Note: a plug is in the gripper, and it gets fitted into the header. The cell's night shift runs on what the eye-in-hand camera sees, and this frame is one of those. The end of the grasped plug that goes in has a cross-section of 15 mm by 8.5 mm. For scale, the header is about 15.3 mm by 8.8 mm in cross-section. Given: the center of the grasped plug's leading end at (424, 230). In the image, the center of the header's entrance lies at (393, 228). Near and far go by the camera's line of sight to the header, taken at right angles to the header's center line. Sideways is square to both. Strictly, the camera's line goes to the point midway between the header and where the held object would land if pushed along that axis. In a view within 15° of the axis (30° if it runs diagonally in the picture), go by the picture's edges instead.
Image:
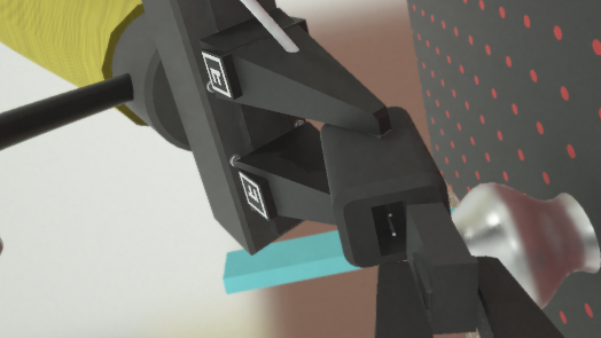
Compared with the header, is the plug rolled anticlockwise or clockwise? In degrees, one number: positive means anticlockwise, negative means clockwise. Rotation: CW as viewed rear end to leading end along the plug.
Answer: -9
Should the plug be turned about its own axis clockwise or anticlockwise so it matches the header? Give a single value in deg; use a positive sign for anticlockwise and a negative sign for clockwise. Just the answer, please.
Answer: +9
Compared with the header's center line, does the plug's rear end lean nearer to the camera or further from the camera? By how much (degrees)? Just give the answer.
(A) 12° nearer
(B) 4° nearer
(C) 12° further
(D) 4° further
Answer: B
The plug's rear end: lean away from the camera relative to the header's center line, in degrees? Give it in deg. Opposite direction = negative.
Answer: -4
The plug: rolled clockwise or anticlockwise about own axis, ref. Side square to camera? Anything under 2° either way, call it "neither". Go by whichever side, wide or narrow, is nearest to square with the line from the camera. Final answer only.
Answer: Clockwise
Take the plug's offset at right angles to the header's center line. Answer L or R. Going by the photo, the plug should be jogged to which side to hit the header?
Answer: L
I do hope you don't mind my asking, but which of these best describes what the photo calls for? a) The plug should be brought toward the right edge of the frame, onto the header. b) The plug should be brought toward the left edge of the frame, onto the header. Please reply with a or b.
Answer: b
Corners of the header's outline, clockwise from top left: (370, 207), (406, 200), (415, 249), (381, 256)
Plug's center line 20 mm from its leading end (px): (451, 292)
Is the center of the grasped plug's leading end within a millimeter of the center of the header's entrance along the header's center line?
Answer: No
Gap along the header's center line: 0.004 m
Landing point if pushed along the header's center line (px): (419, 218)
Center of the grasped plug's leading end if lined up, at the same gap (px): (397, 241)
